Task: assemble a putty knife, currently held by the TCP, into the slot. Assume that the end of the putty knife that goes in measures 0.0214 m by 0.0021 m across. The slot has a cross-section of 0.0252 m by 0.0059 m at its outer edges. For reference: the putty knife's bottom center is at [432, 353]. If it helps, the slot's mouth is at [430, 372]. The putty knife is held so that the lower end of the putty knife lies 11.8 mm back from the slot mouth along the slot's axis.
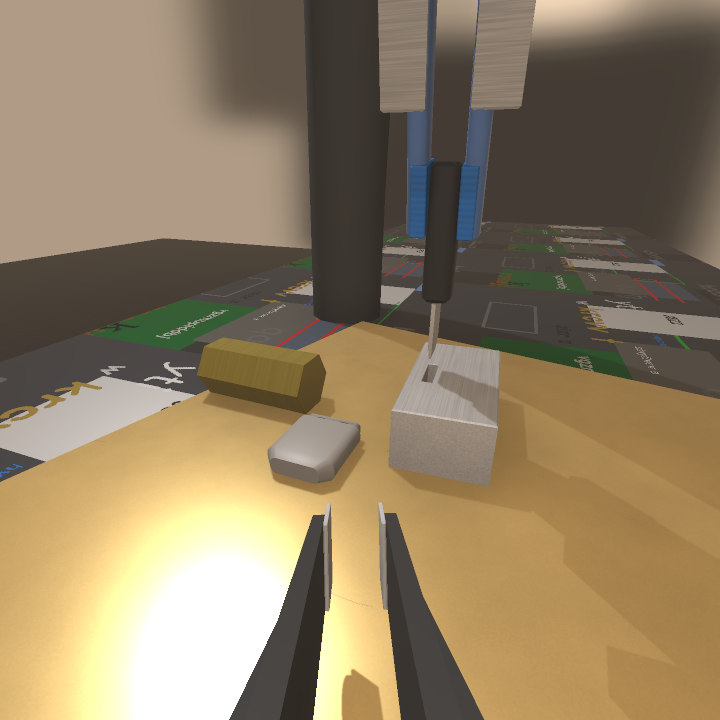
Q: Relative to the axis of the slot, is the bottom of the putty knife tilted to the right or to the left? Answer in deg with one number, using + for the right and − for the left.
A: 0
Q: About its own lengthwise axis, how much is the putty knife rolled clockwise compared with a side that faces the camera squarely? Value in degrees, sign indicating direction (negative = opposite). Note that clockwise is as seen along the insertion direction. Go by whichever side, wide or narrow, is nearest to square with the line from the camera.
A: +8
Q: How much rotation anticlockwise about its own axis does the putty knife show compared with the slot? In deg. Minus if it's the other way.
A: -1
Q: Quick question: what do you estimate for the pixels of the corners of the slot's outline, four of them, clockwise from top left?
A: [428, 363], [438, 365], [432, 382], [421, 381]
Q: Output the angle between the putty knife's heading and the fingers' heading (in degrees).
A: 11°
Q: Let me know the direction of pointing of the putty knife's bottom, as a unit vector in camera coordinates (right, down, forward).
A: [-0.02, 0.92, 0.40]
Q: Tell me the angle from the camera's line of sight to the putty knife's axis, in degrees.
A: 68°
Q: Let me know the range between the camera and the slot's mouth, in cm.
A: 24.8 cm
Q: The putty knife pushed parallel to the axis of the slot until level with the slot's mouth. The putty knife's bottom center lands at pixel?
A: [430, 372]
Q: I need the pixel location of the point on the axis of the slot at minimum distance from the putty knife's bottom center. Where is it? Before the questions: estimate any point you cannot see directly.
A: [432, 353]
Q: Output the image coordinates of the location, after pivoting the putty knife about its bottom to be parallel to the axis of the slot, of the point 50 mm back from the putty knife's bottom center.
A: [439, 262]
